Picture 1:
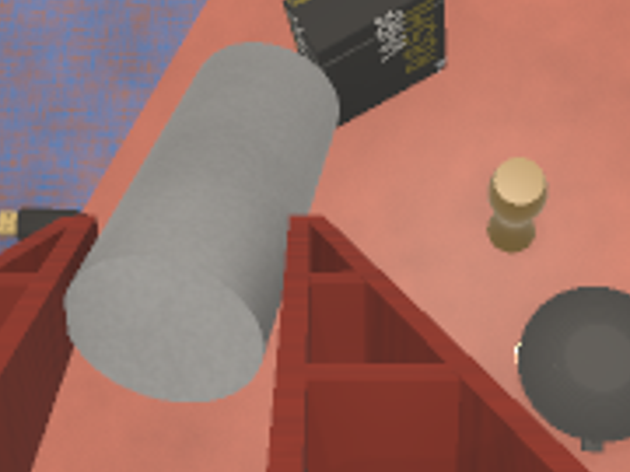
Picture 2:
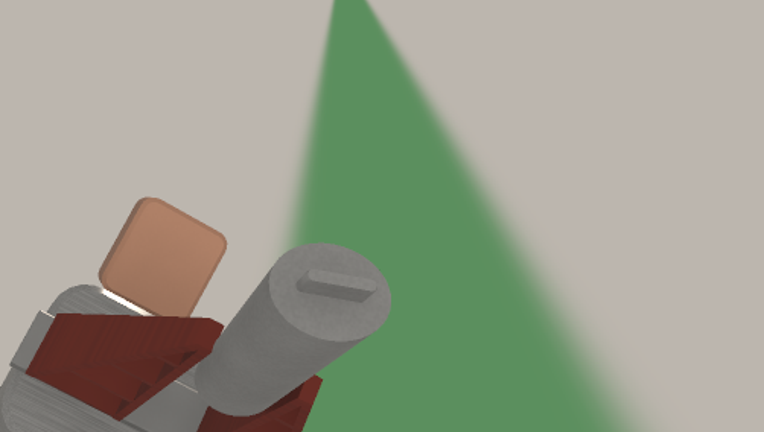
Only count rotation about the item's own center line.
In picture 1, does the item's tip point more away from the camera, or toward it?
away

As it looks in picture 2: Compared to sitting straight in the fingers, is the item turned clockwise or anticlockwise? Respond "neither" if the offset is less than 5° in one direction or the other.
anticlockwise
